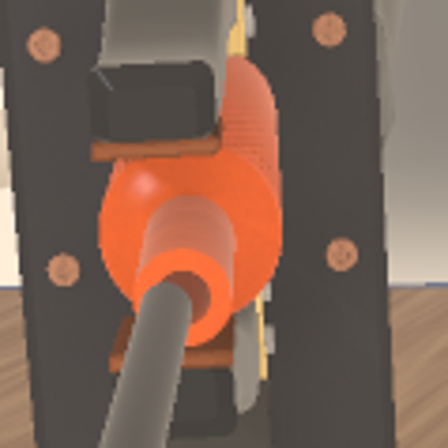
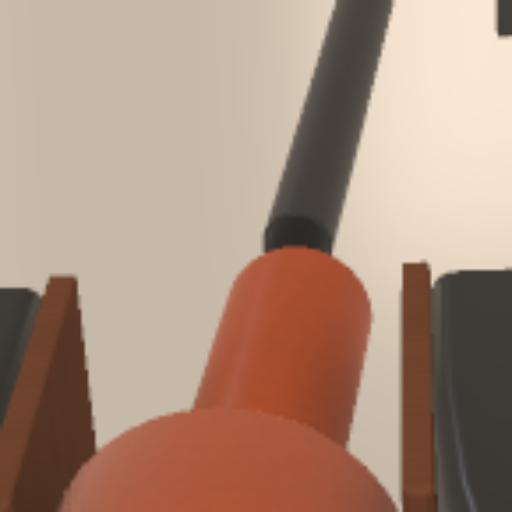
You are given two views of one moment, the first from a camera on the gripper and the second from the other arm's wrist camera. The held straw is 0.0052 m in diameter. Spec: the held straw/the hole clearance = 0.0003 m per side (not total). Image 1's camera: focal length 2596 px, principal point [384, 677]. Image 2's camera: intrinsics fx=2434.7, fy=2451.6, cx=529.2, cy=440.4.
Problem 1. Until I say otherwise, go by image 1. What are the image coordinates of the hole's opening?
[182, 298]
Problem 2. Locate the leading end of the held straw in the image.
[166, 308]
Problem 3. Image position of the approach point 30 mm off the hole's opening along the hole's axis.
[174, 368]
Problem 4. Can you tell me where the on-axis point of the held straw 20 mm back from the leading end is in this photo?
[154, 357]
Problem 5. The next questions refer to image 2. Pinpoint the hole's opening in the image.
[299, 314]
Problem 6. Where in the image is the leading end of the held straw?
[297, 244]
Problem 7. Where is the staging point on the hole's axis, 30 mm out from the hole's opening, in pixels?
[340, 155]
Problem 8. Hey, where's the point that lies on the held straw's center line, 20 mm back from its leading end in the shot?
[327, 139]
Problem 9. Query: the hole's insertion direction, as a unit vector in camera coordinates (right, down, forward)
[-0.03, 0.47, -0.88]
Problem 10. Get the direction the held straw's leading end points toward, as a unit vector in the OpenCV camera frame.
[-0.03, 0.49, -0.87]
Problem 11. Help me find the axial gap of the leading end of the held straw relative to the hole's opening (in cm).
0.91
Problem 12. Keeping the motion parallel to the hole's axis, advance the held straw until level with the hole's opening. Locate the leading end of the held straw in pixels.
[283, 297]
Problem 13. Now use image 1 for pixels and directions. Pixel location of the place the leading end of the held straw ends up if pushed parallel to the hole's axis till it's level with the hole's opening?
[169, 288]
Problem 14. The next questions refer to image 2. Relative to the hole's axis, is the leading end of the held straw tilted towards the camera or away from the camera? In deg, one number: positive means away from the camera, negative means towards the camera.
1.5
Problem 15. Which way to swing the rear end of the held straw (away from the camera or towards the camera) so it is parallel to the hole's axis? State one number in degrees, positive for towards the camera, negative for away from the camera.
-1.5
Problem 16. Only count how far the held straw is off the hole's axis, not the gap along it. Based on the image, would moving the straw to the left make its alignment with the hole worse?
Yes
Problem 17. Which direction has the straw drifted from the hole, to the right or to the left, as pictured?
It has drifted to the left.
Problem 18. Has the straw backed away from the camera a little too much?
No
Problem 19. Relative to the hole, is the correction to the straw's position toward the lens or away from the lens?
Away from the lens
